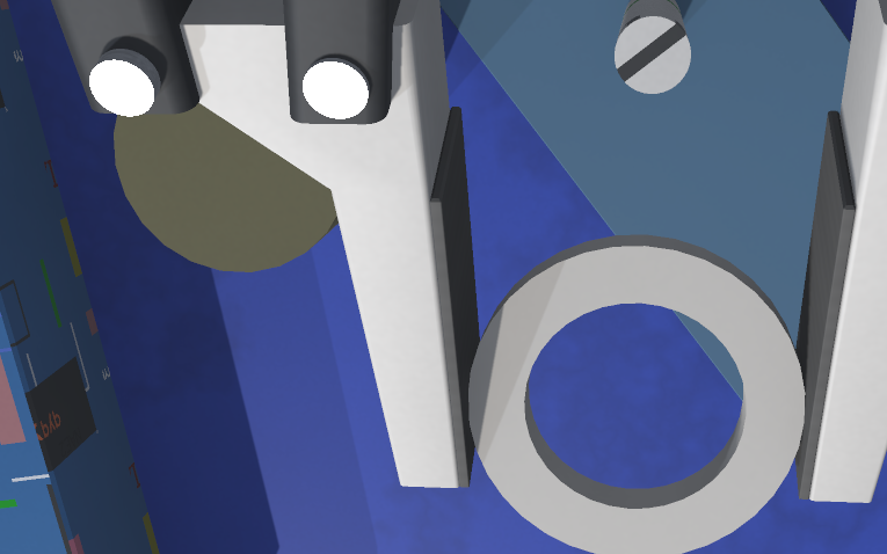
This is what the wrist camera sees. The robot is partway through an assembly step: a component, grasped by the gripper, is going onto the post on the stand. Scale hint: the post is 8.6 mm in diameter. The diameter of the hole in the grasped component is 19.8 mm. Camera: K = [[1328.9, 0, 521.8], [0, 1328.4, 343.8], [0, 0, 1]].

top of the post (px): (652, 55)
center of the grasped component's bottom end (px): (635, 391)
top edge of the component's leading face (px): (639, 233)
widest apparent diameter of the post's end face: 78 px
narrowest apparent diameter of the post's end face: 76 px
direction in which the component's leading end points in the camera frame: [0.10, -0.32, 0.94]
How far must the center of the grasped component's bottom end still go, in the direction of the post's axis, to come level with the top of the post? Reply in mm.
Unclear from nearly end-on: probably 23 to 40 mm. A look from the side would help.
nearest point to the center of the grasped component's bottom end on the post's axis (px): (652, 99)
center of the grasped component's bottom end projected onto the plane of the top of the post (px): (638, 284)
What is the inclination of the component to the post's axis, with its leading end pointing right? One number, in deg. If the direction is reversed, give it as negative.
0
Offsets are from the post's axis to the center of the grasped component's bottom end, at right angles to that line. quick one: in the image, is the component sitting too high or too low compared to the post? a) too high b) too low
b
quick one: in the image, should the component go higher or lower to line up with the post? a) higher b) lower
a
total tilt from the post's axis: 1 degree
